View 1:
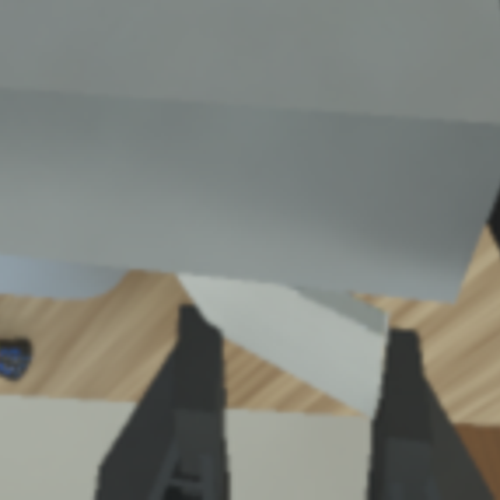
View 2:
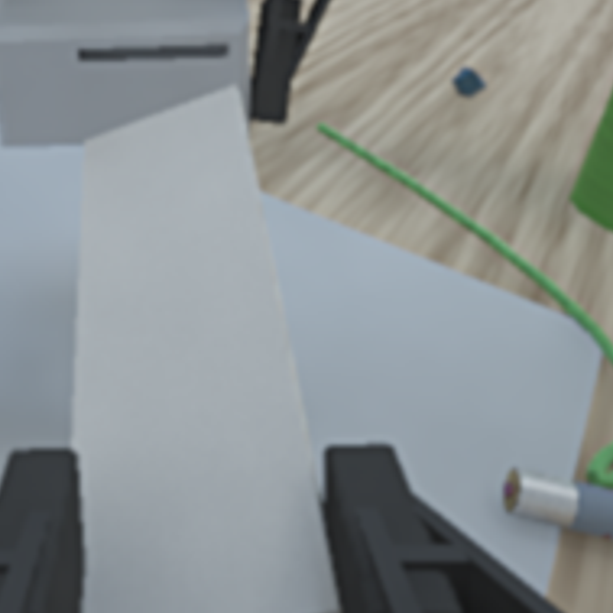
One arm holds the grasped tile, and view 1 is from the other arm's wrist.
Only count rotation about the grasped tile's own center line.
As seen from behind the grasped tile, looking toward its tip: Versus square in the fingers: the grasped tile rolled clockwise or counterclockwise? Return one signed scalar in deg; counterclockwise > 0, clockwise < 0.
20
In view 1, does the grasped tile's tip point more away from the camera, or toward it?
Toward
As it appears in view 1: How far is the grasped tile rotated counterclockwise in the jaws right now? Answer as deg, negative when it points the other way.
-20
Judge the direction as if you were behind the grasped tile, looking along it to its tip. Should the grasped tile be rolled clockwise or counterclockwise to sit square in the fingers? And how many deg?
20° clockwise
